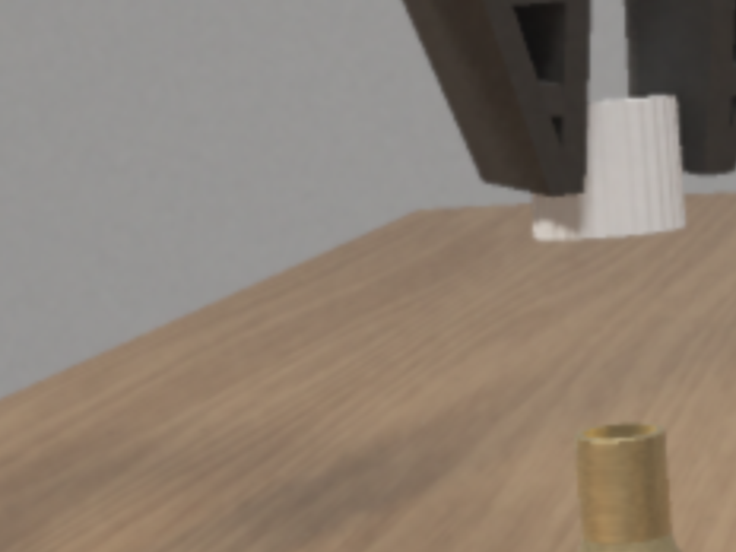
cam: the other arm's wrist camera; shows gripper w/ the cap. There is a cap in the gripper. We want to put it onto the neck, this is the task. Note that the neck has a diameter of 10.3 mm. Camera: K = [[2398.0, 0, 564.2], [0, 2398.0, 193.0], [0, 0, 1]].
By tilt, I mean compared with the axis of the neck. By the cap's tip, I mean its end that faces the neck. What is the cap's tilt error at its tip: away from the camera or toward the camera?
The tip is off by 2° toward the camera.
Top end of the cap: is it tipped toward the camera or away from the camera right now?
away
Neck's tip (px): [619, 431]
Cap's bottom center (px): [609, 231]
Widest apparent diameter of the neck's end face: 91 px
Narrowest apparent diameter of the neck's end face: 17 px
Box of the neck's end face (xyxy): [573, 422, 664, 440]
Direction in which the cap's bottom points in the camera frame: [0.08, 1.00, 0.05]
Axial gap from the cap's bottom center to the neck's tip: 22 mm
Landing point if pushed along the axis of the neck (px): [624, 430]
